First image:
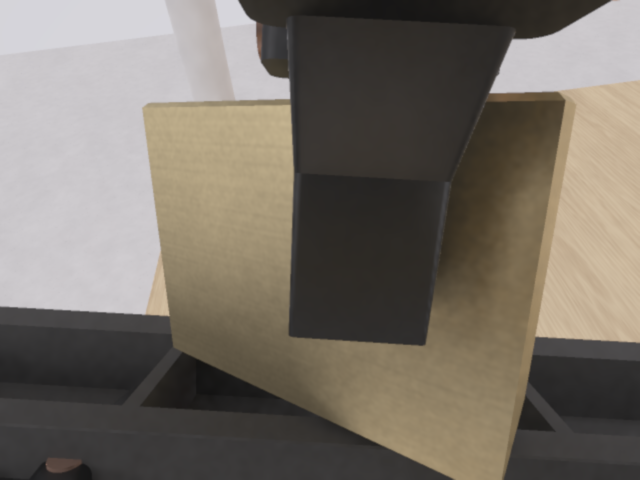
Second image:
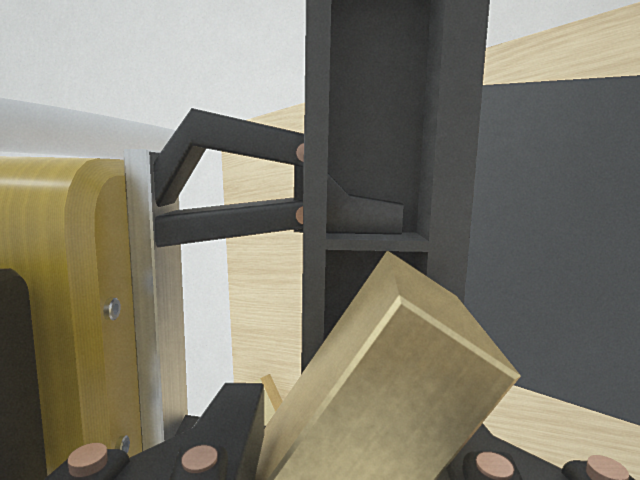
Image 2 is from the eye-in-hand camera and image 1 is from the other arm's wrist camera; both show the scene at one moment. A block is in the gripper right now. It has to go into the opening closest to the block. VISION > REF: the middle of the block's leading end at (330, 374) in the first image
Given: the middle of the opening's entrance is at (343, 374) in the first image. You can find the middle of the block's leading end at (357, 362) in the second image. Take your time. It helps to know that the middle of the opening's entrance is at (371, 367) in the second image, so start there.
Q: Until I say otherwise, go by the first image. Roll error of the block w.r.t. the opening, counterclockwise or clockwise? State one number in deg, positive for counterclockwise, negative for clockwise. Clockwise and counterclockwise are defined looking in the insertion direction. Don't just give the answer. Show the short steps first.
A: Across its leading end, its midline runs from (216, 328) to (506, 443)
Matched to the opening, that would run from (170, 371) to (495, 376)
So it's rolled about 32° clockwise
Final answer: -32
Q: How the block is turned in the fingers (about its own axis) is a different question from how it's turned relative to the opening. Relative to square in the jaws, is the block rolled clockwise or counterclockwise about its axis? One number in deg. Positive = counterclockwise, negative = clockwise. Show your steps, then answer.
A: Across its leading end, its midline runs from (216, 328) to (506, 443)
Square in the fingers, that would run from (169, 372) to (495, 376)
So it's rolled about 32° clockwise
Final answer: -32
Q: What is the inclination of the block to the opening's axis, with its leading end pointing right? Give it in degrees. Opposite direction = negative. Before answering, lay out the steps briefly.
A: Leading end at (330, 374)
10 mm back along its center line: (331, 318)
If it were straight, that would be at (334, 315)
The difference has a component of 2.9 px left
At about 6.47 px/mm, that's 2.9 / 6.47 = 0.4 mm
Its back end leans asin(0.4 / 10) = 2° that way, so its leading end points right
Final answer: 2
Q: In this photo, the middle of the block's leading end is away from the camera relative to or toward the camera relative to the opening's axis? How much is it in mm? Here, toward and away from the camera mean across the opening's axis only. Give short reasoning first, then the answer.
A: The first image: leading end at (330, 374), opening at (343, 374)
The second image: leading end at (357, 362), opening at (371, 367)
Let g be the gap along the axis, d the offset away from the first image's camera, and s the offset to the right in the first image
s ≈ -2.0 mm
In the first image it looks 0.0 mm out along the axis: 0.87 g + 0.49 d + 0.01 s = 0.0
In the second image it looks -3.2 mm across the axis (right is positive): 0.95 d - 0.3 s = -3.2
Solving: g = 2.3 mm, d = -4.0 mm
Final answer: Toward, 4.0 mm
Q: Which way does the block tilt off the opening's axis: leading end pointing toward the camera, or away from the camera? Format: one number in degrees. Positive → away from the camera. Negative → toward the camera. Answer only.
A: 7
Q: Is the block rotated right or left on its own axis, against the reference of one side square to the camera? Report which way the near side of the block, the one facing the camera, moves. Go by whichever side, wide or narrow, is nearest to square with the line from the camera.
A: Left
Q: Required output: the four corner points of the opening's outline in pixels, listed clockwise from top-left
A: (195, 335), (489, 352), (556, 431), (139, 406)
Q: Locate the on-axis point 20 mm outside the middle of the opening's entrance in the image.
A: (350, 261)
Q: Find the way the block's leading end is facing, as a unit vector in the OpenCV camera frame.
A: [0.01, 0.95, 0.30]
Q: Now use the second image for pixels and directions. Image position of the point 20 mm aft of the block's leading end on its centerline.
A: (353, 405)
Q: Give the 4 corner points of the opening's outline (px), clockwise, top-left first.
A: (325, 249), (428, 251), (413, 473), (320, 470)
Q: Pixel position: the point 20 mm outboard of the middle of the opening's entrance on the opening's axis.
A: (383, 415)
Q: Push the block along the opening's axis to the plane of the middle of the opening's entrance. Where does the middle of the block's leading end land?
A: (356, 358)
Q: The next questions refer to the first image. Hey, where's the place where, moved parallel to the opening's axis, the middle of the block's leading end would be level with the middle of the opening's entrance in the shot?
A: (330, 386)
